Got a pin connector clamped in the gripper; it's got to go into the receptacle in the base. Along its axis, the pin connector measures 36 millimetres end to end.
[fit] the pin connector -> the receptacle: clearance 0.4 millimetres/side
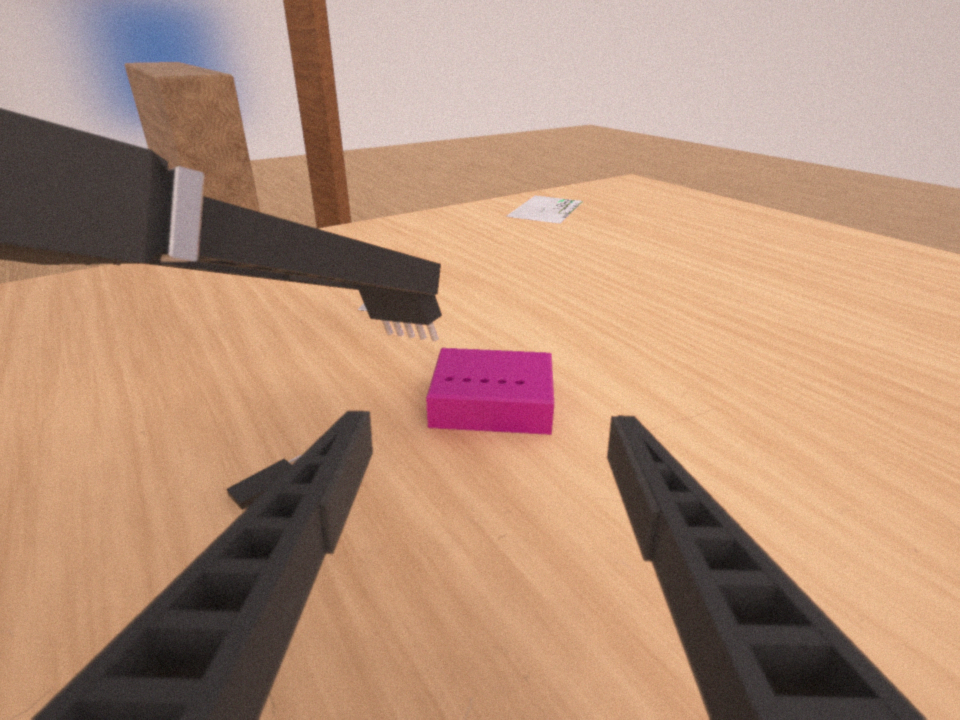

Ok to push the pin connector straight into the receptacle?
No. Swing the pin connector's top 16° to the right and 5° nearer to the camera, pivoting on its leading end. Roll it 36° anticlockwise, as seen from its top. Shift the pin connector 3.21 cm to the right and 1.20 cm nearer to the camera. Then slide it straight in.
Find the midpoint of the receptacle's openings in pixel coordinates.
(484, 380)
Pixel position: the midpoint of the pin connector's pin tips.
(411, 336)
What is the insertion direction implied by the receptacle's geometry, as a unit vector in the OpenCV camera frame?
[0.00, 0.86, 0.51]
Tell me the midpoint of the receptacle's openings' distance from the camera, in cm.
25.2 cm
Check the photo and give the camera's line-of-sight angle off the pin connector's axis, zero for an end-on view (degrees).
69
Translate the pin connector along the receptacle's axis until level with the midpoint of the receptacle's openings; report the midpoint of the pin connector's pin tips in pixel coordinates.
(414, 368)
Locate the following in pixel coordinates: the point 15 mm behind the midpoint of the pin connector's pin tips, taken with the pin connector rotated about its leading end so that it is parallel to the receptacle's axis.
(409, 306)
